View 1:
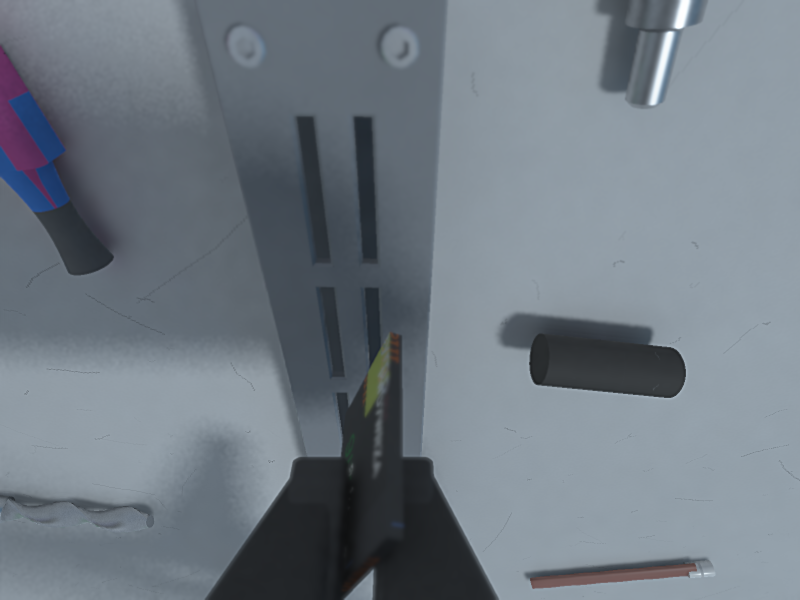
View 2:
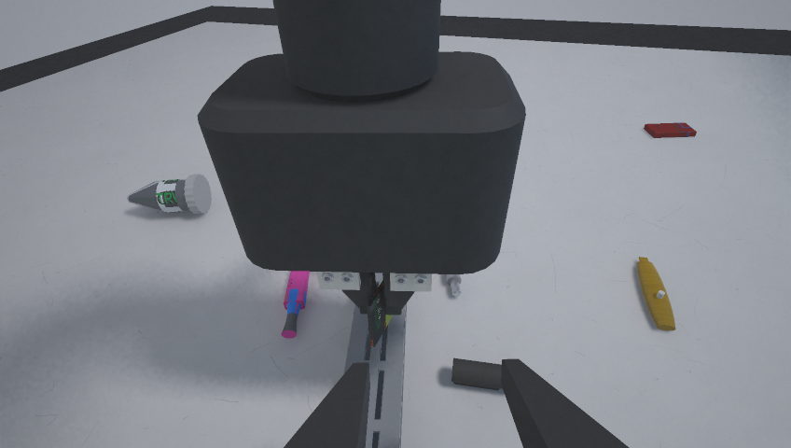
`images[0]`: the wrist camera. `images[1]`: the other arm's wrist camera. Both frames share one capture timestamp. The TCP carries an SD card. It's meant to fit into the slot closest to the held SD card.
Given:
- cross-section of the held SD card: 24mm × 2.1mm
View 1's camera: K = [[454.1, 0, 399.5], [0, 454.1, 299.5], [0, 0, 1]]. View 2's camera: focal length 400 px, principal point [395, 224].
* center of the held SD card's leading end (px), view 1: [371, 377]
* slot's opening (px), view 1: [373, 338]
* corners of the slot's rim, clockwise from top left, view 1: [363, 289], [378, 289], [382, 379], [369, 378]
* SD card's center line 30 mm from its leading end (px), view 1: [360, 558]
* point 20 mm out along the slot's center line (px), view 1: [365, 426]
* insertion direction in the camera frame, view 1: [0.02, -0.65, 0.76]
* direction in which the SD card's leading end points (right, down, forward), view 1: [0.00, -0.65, 0.76]
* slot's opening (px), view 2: [384, 339]
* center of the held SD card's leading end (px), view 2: [383, 328]
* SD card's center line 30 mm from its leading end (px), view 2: [380, 290]
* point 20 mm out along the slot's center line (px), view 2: [381, 316]
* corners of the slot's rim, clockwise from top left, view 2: [383, 320], [388, 321], [385, 360], [379, 360]
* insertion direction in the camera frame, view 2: [0.04, 0.77, 0.63]
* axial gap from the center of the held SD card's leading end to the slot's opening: 9.8 mm
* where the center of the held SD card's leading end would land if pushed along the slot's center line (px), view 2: [384, 339]
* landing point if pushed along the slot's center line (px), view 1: [374, 338]
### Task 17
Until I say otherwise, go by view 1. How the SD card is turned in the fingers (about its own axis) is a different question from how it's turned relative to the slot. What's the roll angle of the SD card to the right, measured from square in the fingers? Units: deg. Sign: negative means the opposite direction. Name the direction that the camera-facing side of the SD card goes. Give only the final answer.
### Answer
21.9
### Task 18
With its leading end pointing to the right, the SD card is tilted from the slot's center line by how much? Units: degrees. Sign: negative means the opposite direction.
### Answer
-1.0
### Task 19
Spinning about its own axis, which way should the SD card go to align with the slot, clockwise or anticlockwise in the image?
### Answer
It should go anticlockwise.
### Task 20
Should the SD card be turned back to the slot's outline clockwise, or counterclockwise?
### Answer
counterclockwise
